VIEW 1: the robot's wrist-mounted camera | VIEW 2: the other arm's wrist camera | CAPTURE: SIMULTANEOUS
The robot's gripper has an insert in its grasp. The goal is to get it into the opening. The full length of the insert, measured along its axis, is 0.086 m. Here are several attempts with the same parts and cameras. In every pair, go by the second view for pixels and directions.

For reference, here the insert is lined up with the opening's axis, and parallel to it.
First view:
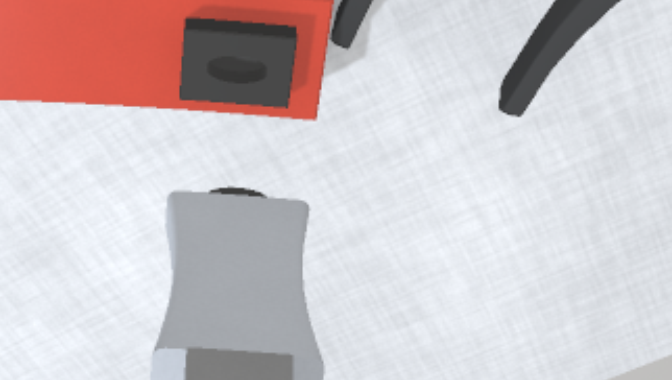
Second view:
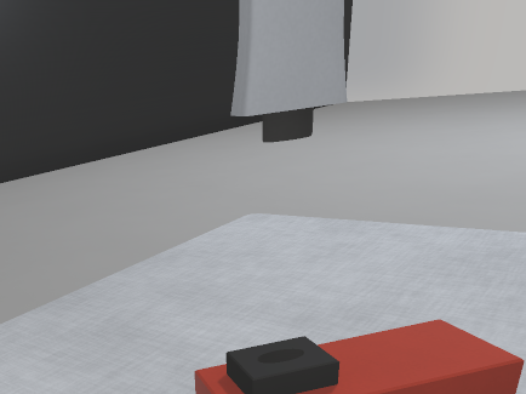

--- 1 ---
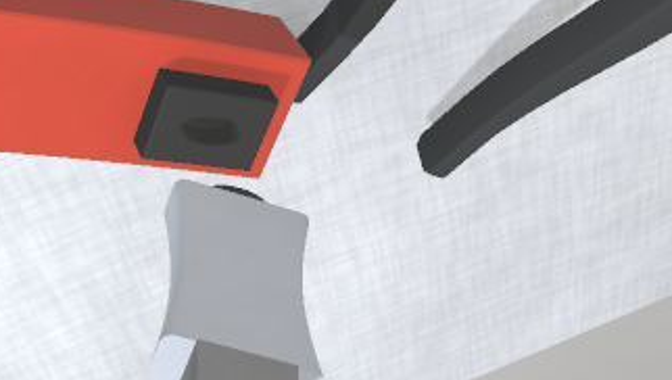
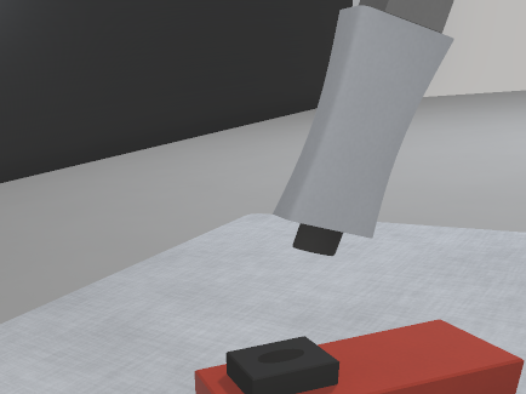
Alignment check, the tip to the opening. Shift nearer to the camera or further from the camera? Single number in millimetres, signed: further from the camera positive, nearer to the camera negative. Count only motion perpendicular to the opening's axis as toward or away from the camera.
0
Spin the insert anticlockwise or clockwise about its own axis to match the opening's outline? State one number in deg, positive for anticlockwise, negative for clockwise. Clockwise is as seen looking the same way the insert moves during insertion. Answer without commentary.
-0.9
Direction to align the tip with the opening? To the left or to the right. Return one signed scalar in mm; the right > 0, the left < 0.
-7
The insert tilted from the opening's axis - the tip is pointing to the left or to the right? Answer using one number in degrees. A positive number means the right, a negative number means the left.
-17.0
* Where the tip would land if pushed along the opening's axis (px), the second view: (307, 356)

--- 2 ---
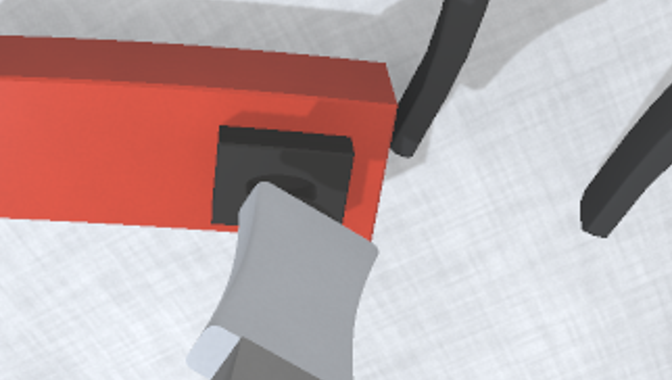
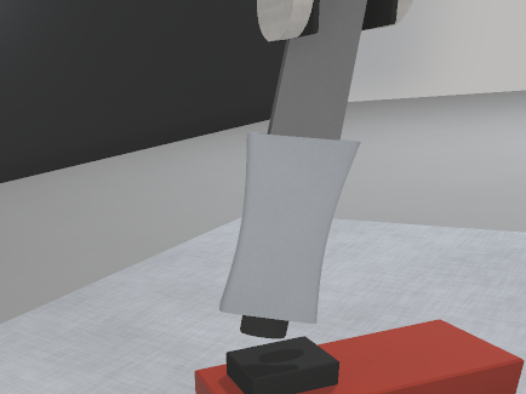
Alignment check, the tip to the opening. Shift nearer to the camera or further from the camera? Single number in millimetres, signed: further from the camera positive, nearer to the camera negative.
2
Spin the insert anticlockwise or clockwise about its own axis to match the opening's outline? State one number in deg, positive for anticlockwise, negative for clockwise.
23.1
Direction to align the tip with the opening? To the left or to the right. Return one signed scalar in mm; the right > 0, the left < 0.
5
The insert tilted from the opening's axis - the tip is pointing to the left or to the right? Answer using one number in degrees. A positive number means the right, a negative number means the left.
-9.6
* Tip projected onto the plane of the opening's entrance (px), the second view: (262, 359)

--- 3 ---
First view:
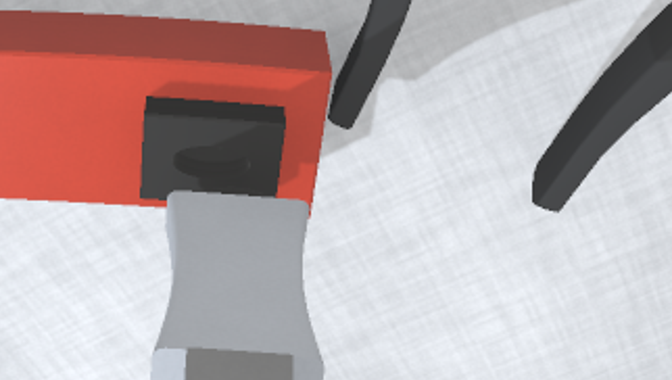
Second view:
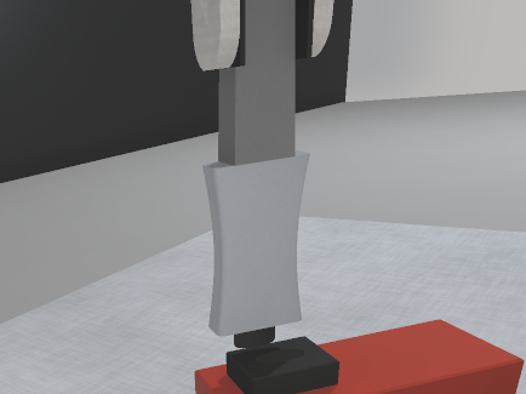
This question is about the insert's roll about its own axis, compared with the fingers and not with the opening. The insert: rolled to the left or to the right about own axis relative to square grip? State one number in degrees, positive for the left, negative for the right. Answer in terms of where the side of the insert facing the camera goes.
0.0
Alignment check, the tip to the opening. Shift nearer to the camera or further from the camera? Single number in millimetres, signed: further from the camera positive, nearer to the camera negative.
-3
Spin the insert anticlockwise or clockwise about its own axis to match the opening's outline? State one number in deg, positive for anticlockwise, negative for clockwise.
0.0
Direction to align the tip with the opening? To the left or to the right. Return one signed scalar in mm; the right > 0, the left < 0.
7
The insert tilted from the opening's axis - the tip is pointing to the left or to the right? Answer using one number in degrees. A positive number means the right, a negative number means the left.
0.0
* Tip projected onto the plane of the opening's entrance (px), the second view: (254, 351)

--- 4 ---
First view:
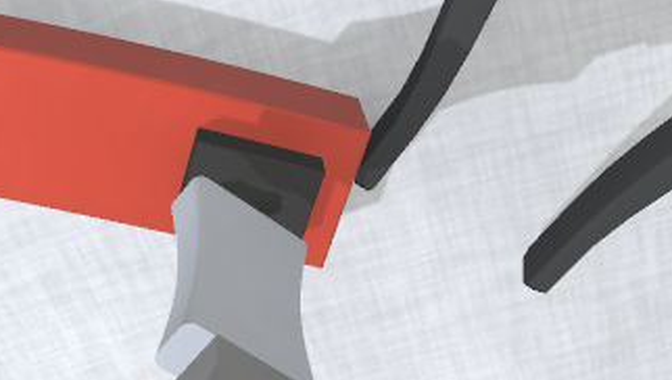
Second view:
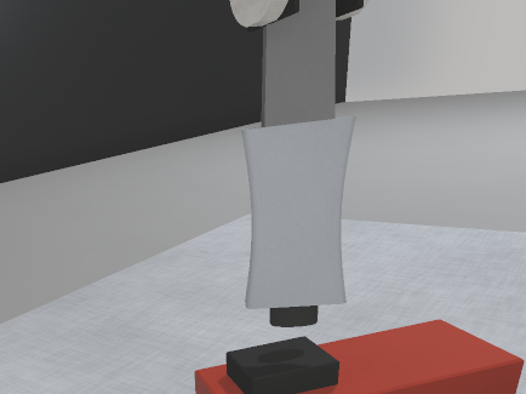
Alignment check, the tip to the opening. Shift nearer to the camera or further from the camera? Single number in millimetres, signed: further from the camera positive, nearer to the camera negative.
0
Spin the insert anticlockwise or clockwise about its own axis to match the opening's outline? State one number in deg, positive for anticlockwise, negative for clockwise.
21.4
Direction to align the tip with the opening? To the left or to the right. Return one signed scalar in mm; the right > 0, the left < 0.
-3
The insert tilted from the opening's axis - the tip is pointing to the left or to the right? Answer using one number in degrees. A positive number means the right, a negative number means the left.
1.4
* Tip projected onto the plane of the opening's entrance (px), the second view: (292, 356)
